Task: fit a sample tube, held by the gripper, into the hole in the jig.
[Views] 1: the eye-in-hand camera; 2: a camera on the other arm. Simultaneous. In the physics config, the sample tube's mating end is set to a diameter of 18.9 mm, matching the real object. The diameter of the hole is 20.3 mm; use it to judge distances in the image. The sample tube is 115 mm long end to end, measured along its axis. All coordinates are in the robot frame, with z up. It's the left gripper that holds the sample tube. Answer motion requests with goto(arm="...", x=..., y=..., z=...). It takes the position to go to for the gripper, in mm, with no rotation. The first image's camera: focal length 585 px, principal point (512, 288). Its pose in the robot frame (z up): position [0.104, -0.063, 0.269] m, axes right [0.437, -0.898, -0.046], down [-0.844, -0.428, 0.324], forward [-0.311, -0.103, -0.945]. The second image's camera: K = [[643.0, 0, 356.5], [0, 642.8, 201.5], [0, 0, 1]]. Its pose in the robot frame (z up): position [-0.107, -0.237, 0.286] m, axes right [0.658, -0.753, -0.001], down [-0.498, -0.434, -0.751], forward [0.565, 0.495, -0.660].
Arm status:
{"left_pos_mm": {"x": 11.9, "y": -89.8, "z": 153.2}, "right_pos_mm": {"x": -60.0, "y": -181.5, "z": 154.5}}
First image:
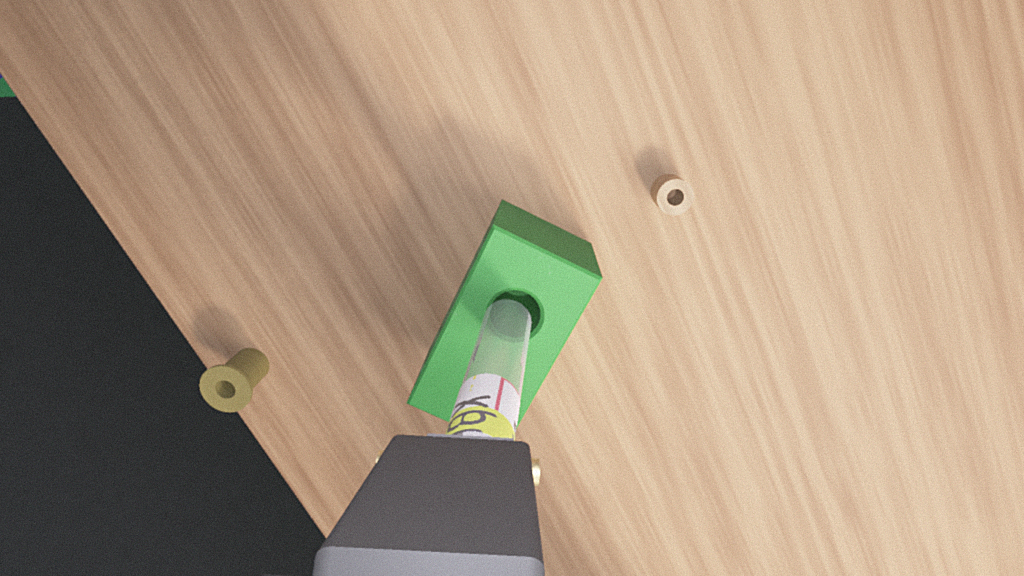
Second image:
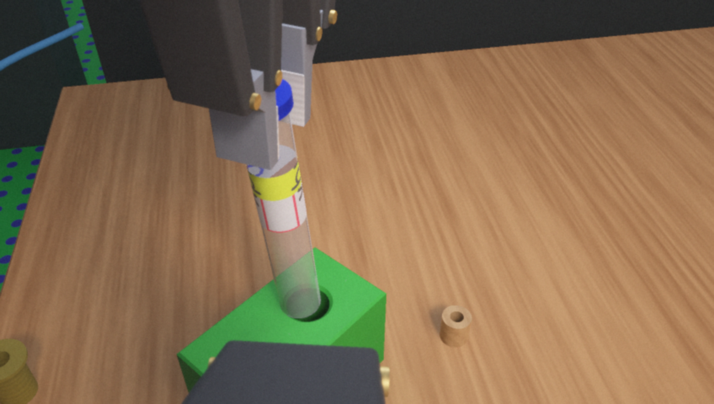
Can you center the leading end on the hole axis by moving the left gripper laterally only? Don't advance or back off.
goto(arm="left", x=14.8, y=-91.6, z=153.2)
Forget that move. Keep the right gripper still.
goto(arm="right", x=-60.0, y=-181.5, z=154.5)
